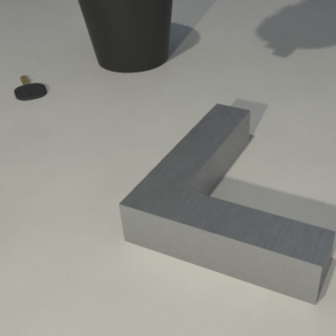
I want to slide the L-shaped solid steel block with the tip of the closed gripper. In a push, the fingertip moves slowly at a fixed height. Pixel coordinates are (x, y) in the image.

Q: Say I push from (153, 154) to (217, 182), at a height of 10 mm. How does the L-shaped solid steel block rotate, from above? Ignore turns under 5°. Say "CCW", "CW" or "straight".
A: CW
